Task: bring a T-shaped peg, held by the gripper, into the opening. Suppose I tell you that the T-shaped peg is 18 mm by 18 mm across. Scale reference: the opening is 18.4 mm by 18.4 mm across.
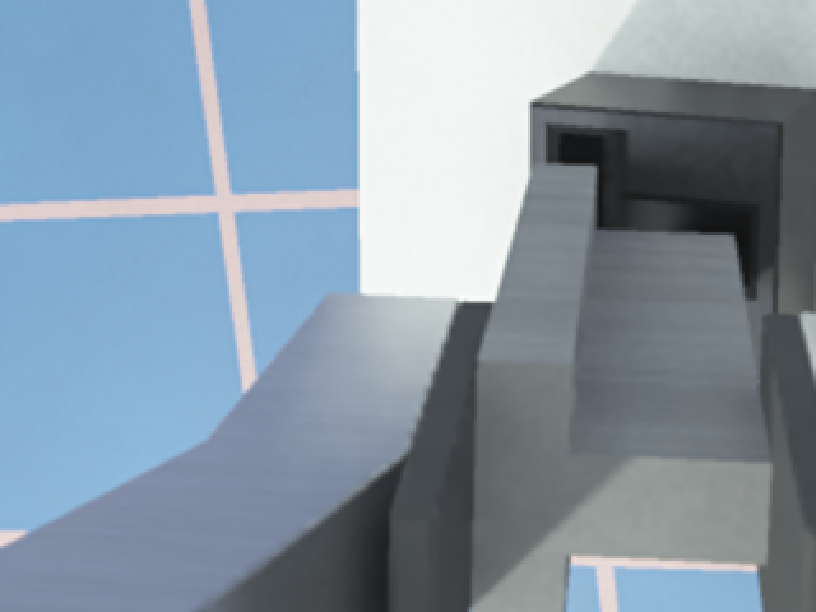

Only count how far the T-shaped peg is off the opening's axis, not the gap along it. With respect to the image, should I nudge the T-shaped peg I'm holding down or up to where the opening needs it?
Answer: up

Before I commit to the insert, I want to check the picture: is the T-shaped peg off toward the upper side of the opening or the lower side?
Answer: It's off toward the lower side in the picture.

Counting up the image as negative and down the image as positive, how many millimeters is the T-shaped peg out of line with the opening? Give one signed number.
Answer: +1.3 mm

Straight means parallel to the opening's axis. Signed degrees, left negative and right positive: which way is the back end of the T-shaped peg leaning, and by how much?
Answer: +17°
